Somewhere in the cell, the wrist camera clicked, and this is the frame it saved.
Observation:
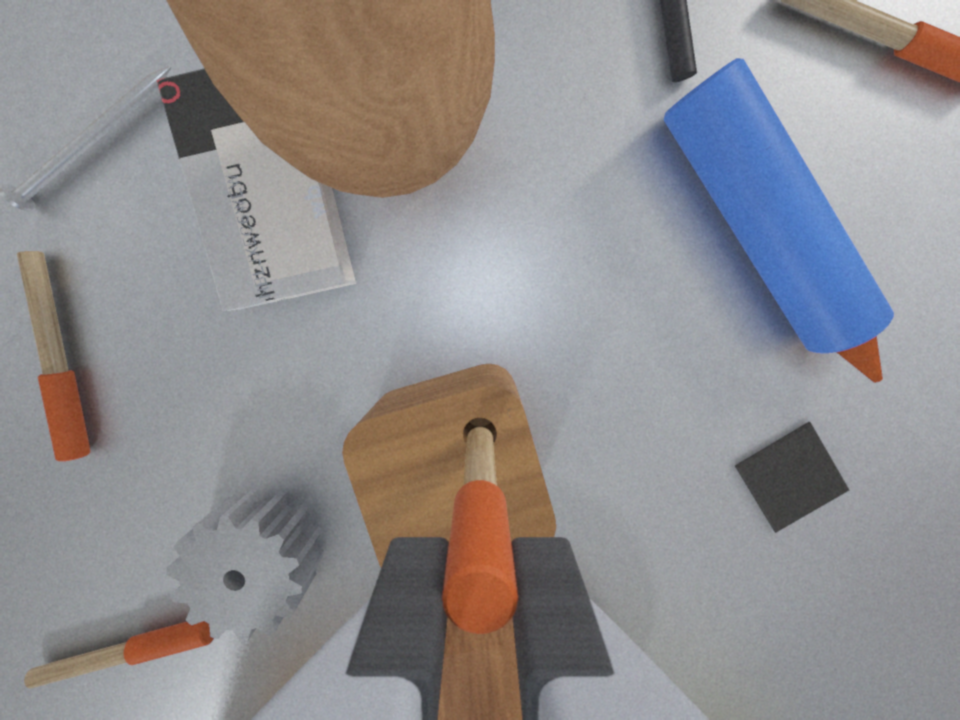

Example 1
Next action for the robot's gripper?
It's lined up and straight, so guide it straight in.
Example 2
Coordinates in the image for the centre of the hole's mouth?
(479, 434)
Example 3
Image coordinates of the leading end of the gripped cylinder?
(479, 439)
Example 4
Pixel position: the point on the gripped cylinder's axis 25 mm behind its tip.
(479, 482)
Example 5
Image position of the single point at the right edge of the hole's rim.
(496, 434)
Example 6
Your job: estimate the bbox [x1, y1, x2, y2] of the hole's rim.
[462, 417, 496, 450]
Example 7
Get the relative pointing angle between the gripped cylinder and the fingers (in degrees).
0
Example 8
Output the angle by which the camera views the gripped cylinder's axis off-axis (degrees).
17
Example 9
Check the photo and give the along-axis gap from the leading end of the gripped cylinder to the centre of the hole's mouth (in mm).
1.9
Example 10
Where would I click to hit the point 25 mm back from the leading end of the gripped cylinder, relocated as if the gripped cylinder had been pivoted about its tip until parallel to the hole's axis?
(479, 482)
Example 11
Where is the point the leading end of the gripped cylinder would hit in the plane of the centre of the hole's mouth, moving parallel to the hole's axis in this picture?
(480, 436)
